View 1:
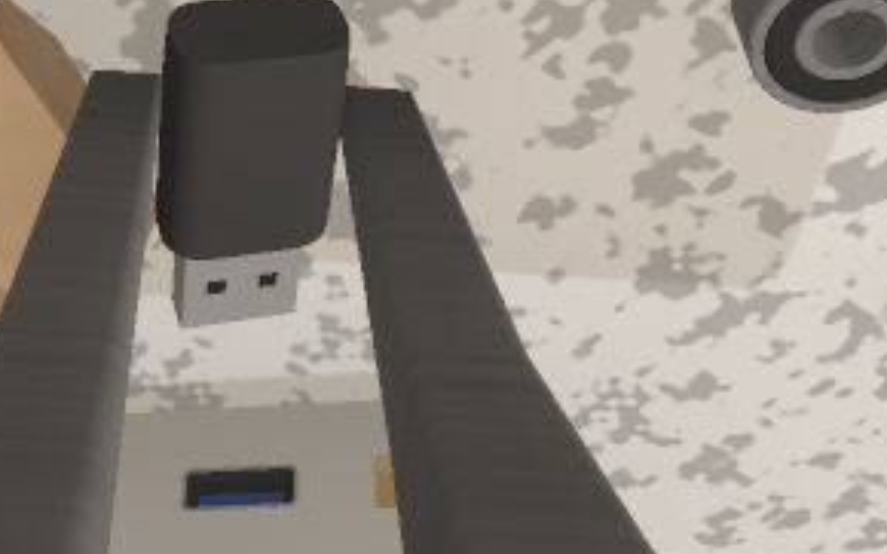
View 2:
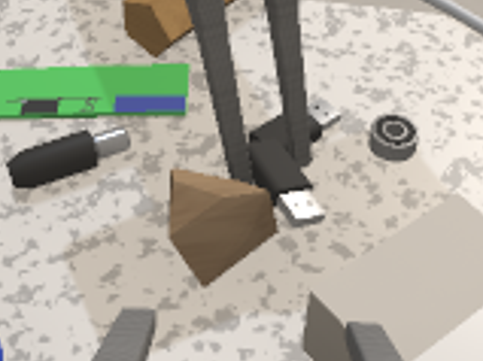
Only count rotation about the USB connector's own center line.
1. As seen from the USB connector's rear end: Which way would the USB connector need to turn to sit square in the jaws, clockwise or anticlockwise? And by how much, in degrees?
Clockwise, 15°

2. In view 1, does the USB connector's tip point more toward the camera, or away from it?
Away

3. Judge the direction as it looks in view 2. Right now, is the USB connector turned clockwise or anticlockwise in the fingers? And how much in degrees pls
Clockwise, 15°

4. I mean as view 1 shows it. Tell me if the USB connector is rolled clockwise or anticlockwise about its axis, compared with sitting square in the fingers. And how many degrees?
Anticlockwise, 15°
